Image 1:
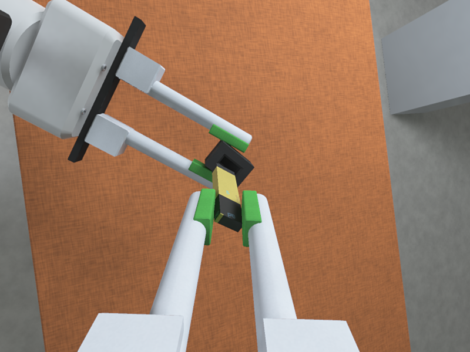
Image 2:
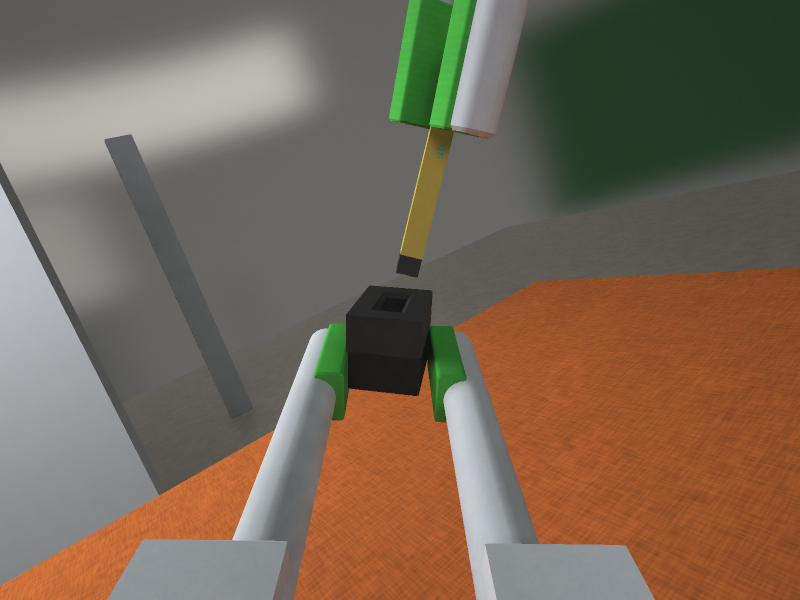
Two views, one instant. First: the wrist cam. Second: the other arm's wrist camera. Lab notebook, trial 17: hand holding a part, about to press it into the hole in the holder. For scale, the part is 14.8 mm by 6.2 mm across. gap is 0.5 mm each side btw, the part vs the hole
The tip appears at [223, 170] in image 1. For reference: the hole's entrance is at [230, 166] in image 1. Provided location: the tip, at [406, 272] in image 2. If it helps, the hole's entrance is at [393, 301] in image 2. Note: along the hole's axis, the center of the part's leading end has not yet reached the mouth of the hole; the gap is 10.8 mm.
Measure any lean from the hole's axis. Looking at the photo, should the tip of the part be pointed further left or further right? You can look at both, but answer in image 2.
It should be pointed further right.

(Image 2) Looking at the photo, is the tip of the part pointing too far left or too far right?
It's pointing too far left.

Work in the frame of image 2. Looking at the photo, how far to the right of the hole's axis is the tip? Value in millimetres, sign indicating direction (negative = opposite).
3.7

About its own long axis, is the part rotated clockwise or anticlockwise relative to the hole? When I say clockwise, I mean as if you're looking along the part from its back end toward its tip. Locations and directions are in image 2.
Anticlockwise

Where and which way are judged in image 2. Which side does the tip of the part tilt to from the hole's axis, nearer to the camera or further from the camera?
Nearer

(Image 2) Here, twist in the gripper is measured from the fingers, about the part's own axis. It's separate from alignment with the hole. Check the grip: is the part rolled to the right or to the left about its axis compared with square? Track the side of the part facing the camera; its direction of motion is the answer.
Left

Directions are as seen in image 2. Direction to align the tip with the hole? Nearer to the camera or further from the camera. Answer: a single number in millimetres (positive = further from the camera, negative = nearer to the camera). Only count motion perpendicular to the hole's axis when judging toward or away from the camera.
4.5

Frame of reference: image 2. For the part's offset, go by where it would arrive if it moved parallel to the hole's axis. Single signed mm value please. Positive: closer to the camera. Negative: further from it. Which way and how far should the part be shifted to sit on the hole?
-4.5
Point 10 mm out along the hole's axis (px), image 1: [231, 169]
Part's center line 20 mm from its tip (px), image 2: [422, 205]
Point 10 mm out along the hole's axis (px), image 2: [394, 270]
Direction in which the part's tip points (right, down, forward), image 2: [-0.23, 0.95, 0.19]
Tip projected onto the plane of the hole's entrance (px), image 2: [405, 306]
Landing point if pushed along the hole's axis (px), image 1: [222, 167]

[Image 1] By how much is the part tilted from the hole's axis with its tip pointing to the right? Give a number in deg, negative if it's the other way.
0

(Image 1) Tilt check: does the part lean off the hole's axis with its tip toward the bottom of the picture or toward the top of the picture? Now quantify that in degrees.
Up, 13°

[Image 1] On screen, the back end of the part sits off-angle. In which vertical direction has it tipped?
Down
